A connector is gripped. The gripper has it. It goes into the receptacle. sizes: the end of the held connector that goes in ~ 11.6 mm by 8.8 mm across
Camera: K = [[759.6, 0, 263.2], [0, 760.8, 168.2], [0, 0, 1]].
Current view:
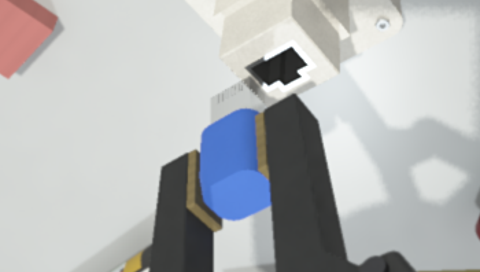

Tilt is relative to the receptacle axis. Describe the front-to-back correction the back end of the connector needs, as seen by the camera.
Leaning away from the camera
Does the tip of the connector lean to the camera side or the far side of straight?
It leans to the far side, by 4°.
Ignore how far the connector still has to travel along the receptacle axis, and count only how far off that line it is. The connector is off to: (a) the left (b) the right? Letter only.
a
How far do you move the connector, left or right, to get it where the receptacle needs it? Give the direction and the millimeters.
10 mm right
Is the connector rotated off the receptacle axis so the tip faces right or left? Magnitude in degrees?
left, 5 degrees
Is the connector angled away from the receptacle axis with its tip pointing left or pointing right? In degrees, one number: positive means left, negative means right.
5
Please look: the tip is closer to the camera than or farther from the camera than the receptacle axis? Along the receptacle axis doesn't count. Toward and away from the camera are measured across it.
farther
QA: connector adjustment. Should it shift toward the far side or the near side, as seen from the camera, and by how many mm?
Near side, 9 mm
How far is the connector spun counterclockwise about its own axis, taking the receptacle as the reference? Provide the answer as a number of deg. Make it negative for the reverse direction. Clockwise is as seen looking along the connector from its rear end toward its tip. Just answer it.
-3
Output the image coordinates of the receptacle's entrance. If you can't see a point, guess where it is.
x=279, y=66
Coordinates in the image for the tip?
x=237, y=95
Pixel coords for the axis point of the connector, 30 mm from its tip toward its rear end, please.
x=240, y=180
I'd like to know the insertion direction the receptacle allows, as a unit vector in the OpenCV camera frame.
[0.05, -0.74, 0.67]
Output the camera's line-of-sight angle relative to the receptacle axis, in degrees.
40 degrees
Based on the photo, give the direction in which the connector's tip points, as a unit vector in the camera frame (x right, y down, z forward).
[-0.04, -0.69, 0.72]
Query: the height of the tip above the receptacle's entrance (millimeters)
2 mm
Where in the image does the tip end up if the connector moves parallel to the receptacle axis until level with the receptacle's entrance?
x=238, y=90
